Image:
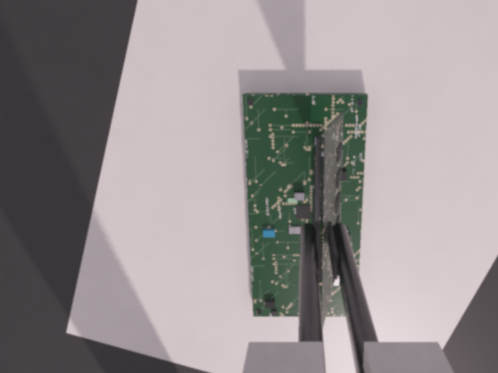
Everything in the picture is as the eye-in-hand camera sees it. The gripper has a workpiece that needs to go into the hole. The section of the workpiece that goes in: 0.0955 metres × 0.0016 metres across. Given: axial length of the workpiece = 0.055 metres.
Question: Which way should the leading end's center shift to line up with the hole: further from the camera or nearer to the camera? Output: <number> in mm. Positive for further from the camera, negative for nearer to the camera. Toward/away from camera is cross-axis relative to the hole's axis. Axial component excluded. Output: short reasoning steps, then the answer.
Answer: Leading end at (339, 193), hole at (320, 206)
Gap along the axis ≈ 39.2 mm
Pushed straight in, it lands at (333, 170)
Its miss has a component of 33.8 px nearer to the camera
Scale that way ≈ 1.31 px/mm
Offset = 33.8 / 1.31 = 25.8 mm
So: 25.8
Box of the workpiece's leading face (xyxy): [336, 116, 343, 260]
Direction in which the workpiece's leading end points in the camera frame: [0.25, -0.26, 0.93]
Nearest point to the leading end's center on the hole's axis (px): (323, 235)
